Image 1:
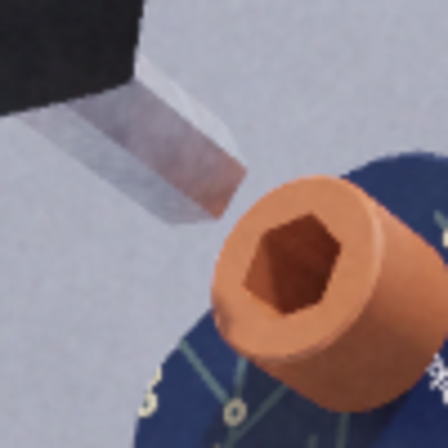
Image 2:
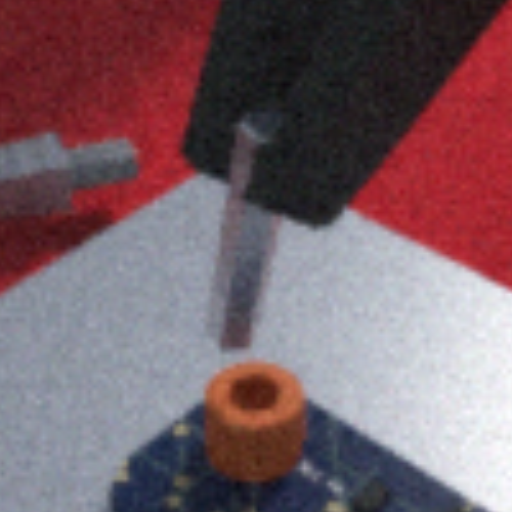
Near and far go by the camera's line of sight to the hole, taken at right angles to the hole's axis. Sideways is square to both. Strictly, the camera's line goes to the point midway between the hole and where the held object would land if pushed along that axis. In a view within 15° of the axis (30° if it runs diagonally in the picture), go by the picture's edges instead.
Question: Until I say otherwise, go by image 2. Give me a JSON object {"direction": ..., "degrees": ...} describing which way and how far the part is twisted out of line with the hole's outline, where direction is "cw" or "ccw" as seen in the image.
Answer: {"direction": "cw", "degrees": 13}

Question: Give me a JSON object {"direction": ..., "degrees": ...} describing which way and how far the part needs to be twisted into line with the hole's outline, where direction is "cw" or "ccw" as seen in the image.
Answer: {"direction": "ccw", "degrees": 13}

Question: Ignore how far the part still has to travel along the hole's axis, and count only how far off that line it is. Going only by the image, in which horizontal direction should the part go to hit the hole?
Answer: Rightward

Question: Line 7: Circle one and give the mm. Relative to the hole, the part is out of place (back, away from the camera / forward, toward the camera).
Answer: Back, away from the camera, 3.5 mm

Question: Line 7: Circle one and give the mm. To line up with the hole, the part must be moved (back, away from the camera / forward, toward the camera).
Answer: Forward, toward the camera, 3.5 mm

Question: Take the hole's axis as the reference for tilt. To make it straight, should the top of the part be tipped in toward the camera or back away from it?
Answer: It should be tipped 4 degrees back away from the camera.

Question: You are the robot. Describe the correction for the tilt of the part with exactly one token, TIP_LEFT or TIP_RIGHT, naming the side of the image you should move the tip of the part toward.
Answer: TIP_RIGHT

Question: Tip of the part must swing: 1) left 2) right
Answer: 2

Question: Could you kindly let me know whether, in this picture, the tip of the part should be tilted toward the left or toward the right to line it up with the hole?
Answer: The tip should be tilted toward the right.
